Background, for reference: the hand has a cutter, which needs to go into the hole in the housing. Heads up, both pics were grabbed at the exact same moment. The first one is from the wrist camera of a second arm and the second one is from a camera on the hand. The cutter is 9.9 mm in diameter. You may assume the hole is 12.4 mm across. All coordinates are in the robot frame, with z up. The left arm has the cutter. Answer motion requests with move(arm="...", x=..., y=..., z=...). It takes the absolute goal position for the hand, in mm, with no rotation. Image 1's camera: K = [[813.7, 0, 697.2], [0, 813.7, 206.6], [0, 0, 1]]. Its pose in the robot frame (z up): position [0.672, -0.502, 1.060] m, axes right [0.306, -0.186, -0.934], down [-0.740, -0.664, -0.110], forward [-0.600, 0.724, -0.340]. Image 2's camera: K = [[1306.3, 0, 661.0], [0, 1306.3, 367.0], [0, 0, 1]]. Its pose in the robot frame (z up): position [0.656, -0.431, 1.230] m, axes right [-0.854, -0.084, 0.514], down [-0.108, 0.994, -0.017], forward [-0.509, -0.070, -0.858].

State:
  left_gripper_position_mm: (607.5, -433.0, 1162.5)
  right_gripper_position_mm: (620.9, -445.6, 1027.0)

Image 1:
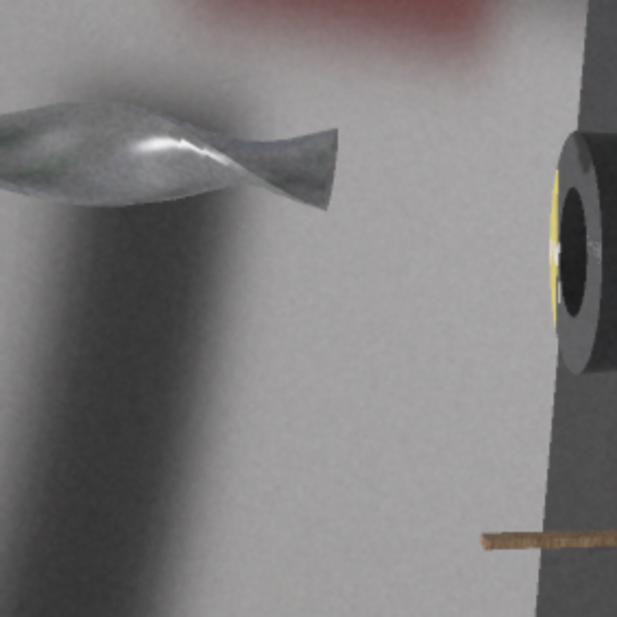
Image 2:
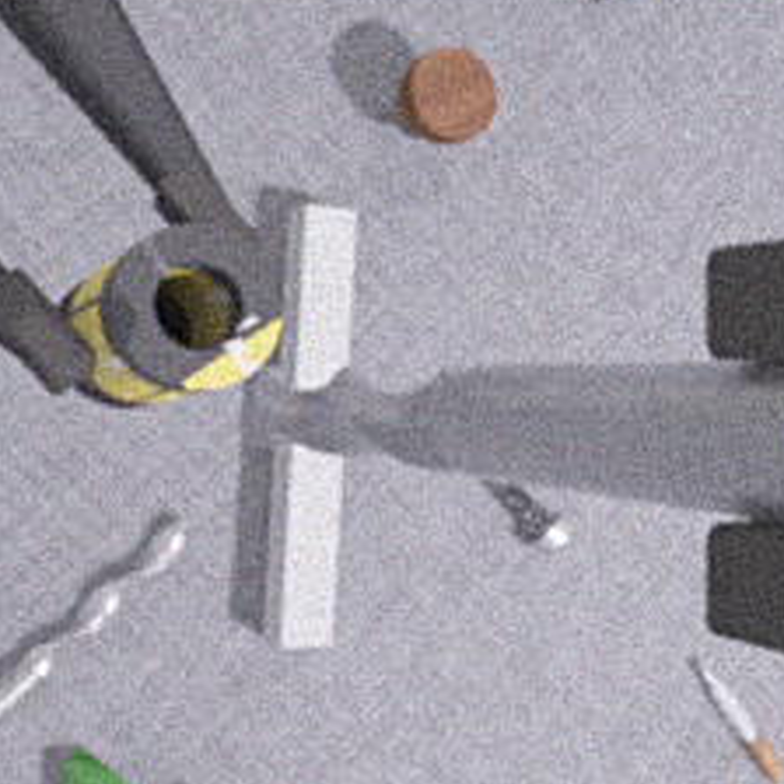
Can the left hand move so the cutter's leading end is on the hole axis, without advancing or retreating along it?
move(arm="left", x=610.2, y=-447.8, z=1161.5)
